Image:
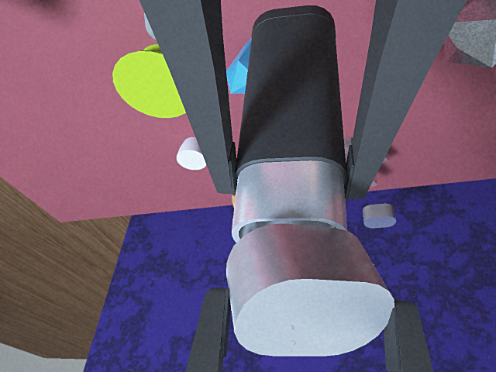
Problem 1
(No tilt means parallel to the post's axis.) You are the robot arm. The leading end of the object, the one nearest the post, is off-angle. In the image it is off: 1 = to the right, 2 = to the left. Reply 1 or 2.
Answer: 2

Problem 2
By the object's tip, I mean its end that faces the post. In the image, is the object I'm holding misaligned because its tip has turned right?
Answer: No

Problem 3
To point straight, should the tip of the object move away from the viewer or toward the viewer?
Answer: toward

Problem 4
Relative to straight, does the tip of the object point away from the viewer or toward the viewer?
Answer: away

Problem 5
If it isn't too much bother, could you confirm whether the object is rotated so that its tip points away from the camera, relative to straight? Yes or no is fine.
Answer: Yes

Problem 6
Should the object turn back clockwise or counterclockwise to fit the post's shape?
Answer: counterclockwise

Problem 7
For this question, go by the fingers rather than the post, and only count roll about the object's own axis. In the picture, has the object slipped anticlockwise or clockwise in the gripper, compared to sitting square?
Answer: clockwise

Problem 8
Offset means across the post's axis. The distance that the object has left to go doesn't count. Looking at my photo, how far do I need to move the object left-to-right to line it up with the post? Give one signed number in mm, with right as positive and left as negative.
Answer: -2.3 mm

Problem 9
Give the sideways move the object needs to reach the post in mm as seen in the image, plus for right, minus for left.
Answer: -2.3 mm
